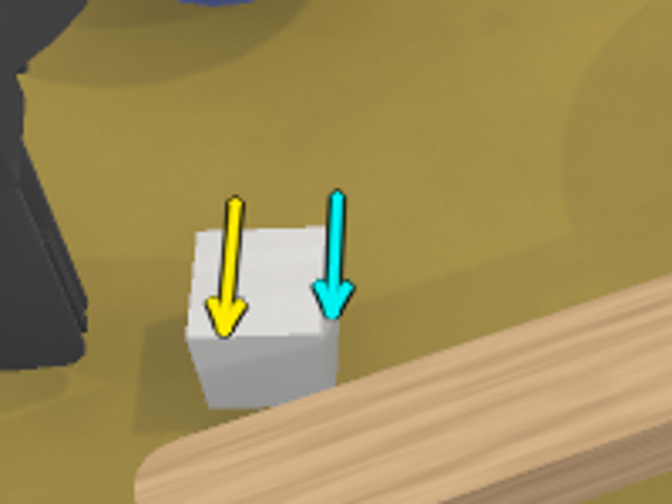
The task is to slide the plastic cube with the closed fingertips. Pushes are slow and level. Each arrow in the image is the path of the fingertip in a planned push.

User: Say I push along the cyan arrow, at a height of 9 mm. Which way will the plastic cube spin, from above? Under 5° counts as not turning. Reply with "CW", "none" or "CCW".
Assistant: CW

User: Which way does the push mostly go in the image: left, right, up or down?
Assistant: down
